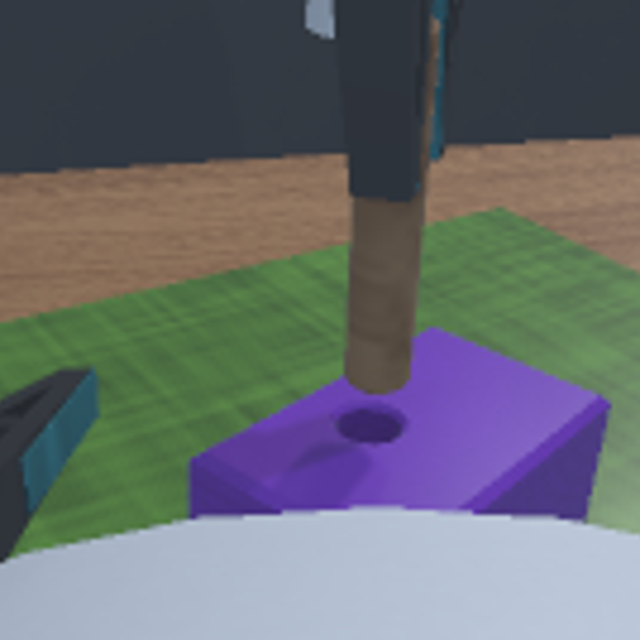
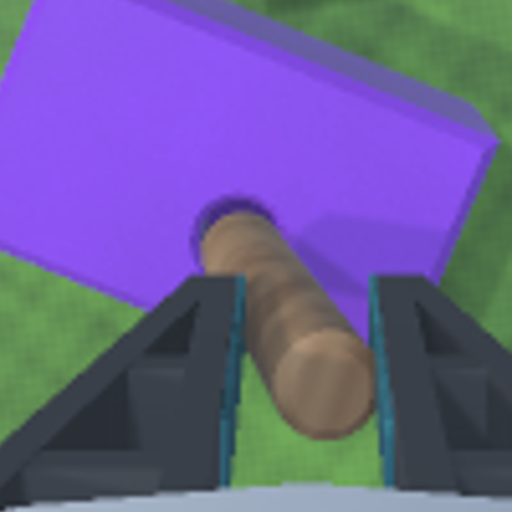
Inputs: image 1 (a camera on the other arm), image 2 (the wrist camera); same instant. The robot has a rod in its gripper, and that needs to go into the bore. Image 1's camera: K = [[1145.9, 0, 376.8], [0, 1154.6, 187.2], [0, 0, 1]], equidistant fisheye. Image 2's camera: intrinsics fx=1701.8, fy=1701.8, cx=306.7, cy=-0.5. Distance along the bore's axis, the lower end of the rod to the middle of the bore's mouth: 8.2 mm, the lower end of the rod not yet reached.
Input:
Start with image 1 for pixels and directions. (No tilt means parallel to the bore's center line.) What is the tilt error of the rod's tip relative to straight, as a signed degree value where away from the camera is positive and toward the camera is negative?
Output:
+10°
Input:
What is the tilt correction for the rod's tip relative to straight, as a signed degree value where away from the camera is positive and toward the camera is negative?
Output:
-10°
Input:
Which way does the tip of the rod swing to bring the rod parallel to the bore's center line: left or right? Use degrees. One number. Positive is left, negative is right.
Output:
2
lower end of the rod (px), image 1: (376, 379)
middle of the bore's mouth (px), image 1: (369, 421)
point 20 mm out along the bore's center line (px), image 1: (380, 309)
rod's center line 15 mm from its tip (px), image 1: (382, 300)
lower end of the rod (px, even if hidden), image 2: (240, 250)
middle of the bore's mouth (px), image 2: (239, 241)
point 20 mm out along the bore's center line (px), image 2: (233, 278)
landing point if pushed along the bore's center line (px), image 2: (243, 236)
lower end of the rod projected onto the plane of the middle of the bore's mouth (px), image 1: (372, 424)
